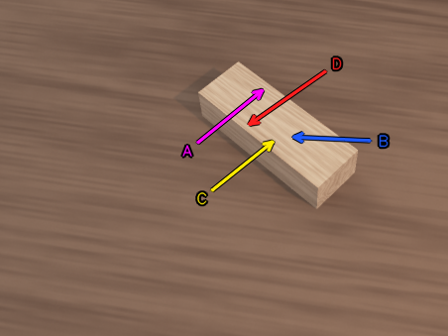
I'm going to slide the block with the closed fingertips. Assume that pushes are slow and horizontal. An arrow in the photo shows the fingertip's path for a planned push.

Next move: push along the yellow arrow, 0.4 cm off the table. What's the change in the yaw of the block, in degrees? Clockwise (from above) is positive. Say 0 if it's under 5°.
0
